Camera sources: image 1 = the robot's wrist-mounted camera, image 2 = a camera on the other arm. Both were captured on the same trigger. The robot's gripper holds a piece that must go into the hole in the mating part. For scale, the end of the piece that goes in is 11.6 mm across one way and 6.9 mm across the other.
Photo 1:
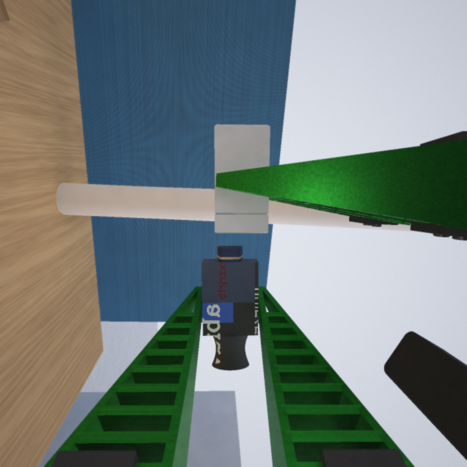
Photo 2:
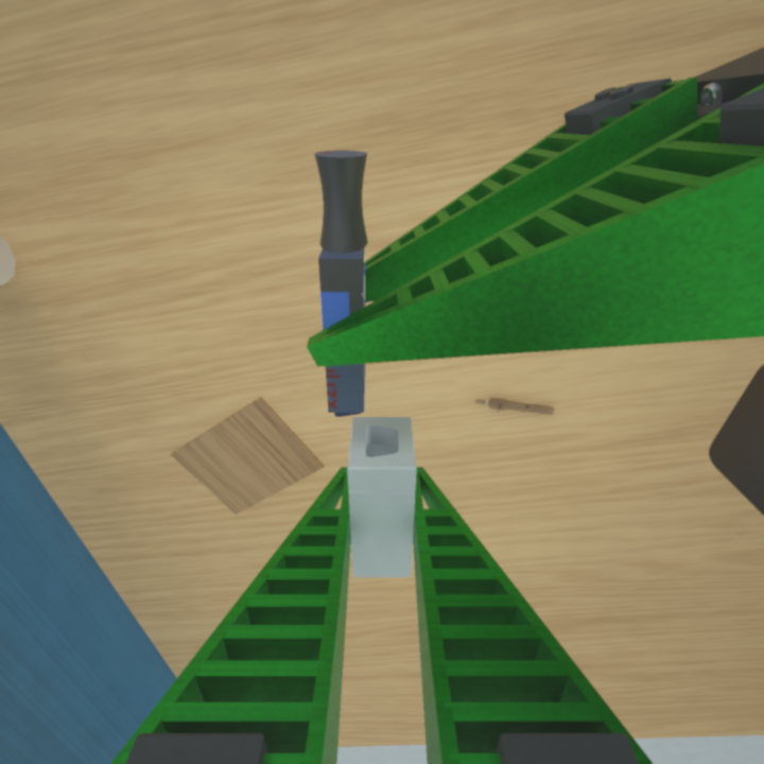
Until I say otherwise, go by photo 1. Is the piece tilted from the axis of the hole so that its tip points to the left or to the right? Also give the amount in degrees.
0°
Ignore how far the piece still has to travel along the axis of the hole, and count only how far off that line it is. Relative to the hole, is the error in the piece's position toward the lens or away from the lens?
Away from the lens
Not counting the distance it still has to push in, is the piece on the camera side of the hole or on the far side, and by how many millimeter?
On the far side, 7.9 mm.
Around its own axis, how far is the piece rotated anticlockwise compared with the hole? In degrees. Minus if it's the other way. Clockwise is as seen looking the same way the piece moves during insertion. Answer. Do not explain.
1
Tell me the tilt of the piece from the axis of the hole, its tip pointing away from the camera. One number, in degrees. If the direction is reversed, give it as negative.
1
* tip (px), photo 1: (230, 246)
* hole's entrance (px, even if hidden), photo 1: (240, 231)
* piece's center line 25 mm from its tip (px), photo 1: (230, 300)
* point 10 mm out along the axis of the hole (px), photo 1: (240, 254)
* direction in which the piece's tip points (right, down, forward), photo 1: [0.00, -0.99, -0.10]
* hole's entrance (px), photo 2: (381, 440)
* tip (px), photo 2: (349, 404)
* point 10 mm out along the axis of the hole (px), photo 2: (381, 407)
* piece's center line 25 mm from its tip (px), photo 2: (346, 310)
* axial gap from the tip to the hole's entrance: 8.0 mm
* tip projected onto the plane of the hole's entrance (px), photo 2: (350, 429)
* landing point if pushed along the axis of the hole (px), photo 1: (230, 229)
